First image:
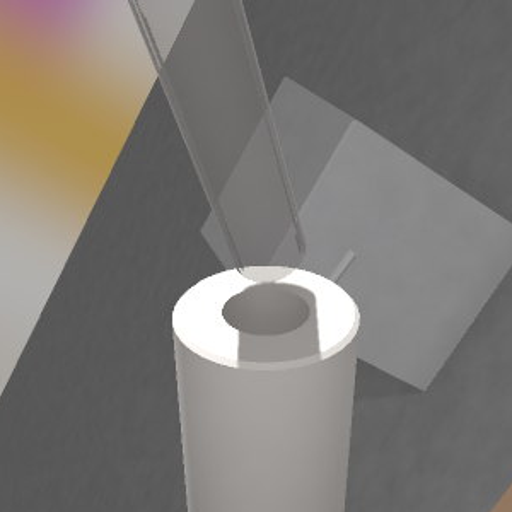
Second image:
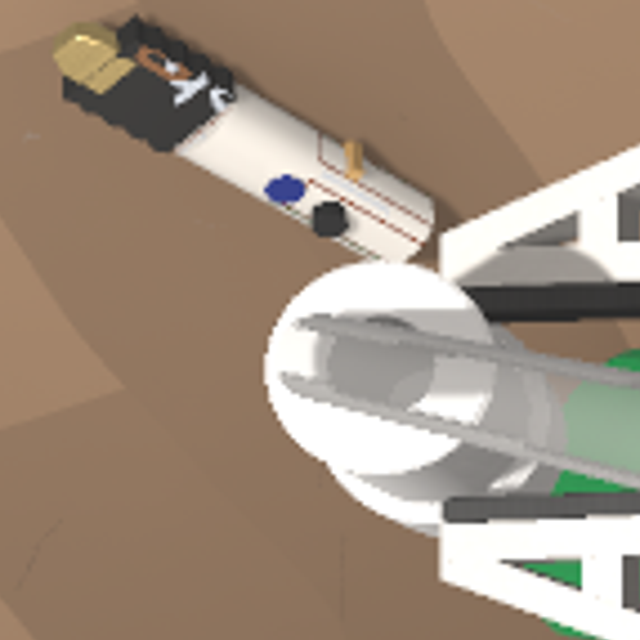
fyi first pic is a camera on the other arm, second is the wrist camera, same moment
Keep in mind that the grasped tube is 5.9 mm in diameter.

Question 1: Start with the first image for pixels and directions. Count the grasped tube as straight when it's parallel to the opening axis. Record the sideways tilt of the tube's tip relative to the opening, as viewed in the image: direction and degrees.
Right, 11.3°
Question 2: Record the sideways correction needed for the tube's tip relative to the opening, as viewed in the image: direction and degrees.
Left, 11.3°
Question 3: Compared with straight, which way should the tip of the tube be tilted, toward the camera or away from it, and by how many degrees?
Toward the camera, 26.9°
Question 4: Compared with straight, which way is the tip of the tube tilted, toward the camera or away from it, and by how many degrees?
Away from the camera, 26.9°
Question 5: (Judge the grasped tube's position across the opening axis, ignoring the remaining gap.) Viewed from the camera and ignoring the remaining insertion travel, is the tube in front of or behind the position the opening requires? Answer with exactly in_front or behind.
behind
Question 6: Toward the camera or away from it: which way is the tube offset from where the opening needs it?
Away
